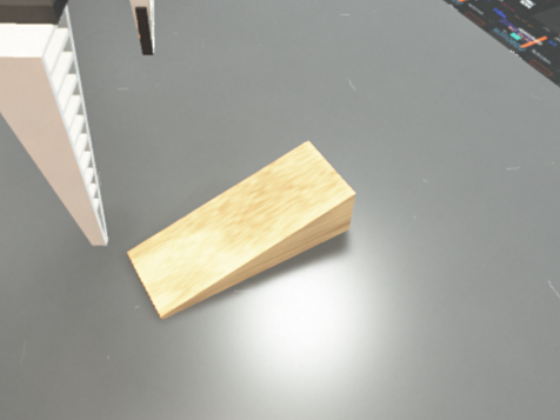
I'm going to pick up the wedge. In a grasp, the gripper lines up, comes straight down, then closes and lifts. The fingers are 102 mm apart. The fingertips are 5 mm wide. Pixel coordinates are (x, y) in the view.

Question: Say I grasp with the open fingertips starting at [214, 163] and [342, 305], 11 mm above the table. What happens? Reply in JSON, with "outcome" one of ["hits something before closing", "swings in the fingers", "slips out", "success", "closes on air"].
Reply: {"outcome": "success"}
